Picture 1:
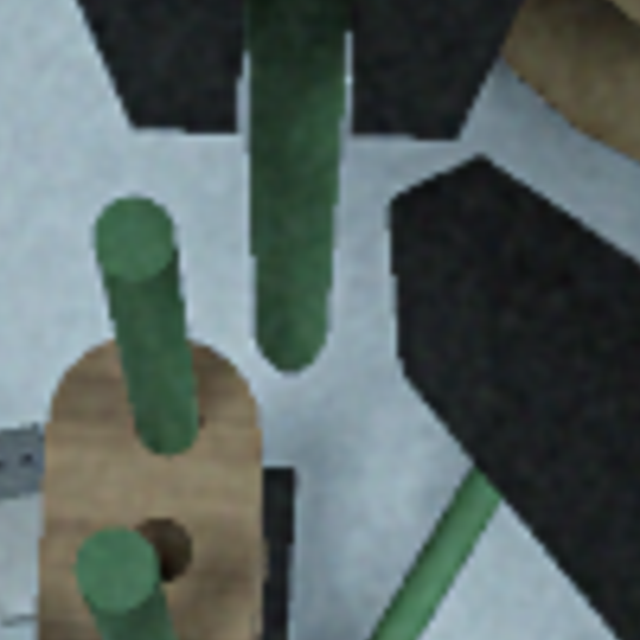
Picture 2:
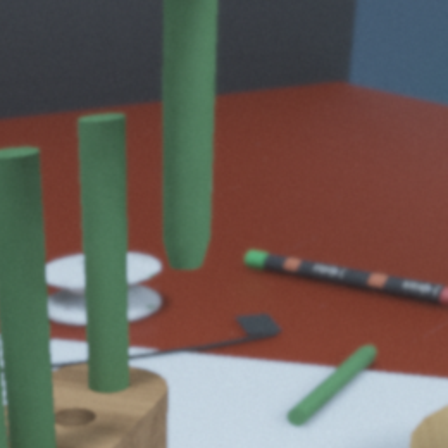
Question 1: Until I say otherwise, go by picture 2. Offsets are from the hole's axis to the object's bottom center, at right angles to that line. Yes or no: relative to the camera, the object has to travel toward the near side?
Yes
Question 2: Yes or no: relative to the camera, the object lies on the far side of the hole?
Yes
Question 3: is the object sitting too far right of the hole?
yes
